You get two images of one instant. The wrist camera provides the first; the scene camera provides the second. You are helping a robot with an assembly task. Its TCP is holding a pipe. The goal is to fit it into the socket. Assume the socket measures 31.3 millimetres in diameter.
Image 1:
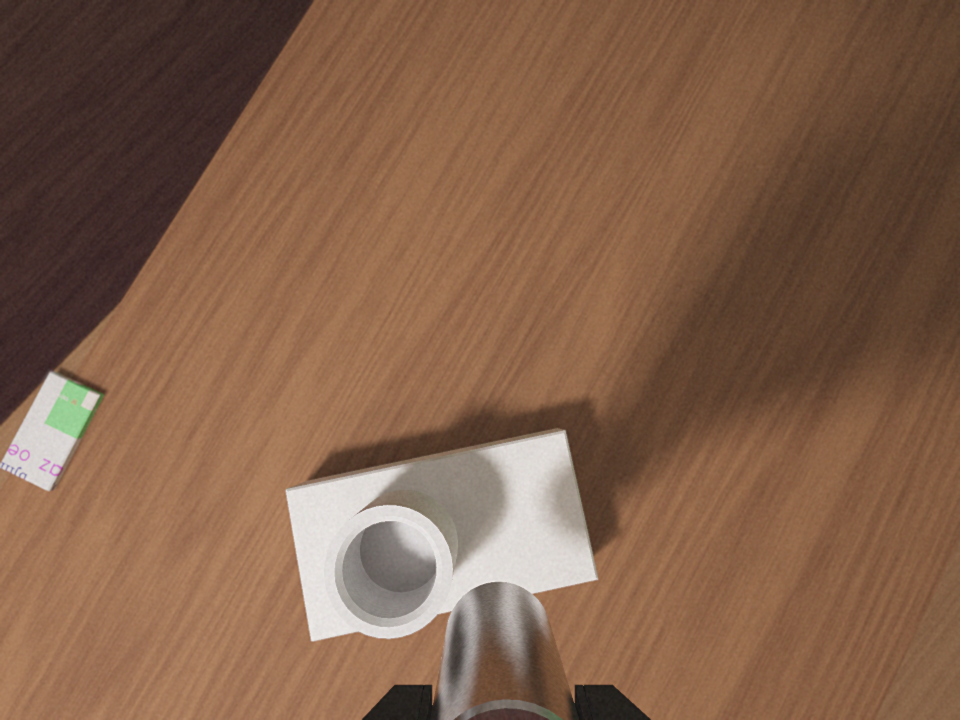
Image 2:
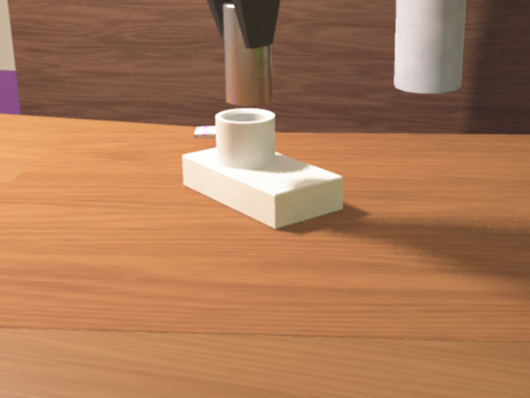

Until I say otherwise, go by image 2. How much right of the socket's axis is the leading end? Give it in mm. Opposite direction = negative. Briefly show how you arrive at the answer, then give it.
Leading end at x=249, y=100, socket at x=245, y=115
Gap along the axis ≈ 19.8 mm
Pushed straight in, it lands at x=249, y=129
Its miss has a component of 4.3 px right
Scale that way ≈ 1.45 px/mm
Offset = 4.3 / 1.45 = 3.0 mm
Answer: 3.0

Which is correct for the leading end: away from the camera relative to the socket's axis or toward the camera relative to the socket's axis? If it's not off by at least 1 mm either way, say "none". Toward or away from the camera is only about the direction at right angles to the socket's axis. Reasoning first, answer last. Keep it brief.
Image 2: leading end at x=249, y=100, socket at x=245, y=115
Image 1: leading end at x=498, y=636, socket at x=388, y=571
Let g be the gap along the axis, d the offset away from image 2's camera, and s the offset to the right in image 2
s ≈ 3.0 mm
In image 2 it looks 10.1 mm out along the axis: 0.97 g + 0.24 d = 10.1
In image 1 it looks 36.8 mm across the axis (right is positive): -0.99 d - 0.13 s = 36.8
Solving: g = 19.7 mm, d = -37.6 mm
Answer: toward

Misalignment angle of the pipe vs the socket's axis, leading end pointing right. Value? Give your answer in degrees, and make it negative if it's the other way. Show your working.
Leading end at x=249, y=100
30 mm back along its center line: x=248, y=54
If it were straight, that would be at x=248, y=54
The difference has a component of 0.0 px left
At about 1.55 px/mm, that's 0.0 / 1.55 = 0.0 mm
Its back end leans asin(0.0 / 30) = 0° that way
Answer: 0
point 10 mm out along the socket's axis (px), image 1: x=382, y=581
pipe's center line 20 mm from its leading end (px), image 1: x=500, y=671
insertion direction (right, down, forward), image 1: [0.00, 0.09, 1.00]
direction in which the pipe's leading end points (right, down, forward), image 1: [0.00, 0.09, 1.00]
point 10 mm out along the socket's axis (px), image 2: x=244, y=101
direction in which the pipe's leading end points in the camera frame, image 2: [0.01, 0.94, 0.34]
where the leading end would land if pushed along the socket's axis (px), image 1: x=497, y=609

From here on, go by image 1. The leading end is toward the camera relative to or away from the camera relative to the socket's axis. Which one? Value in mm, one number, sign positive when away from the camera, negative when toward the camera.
3.7

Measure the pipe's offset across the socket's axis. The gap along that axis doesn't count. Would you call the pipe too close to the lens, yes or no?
No
